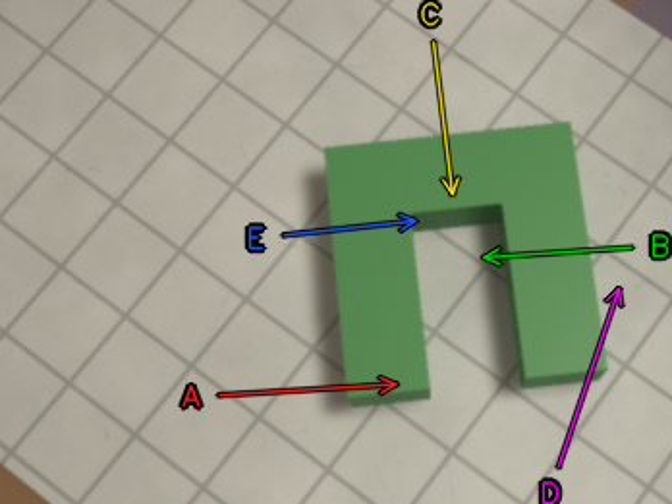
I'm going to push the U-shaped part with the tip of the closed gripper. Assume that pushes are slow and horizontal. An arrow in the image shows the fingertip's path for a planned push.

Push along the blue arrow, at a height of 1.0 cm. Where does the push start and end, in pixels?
From (283, 235) to (415, 220)

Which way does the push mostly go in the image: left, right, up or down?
right

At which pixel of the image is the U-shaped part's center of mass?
(460, 251)

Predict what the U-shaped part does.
It slides, and turns clockwise by about 15° (seen from above).
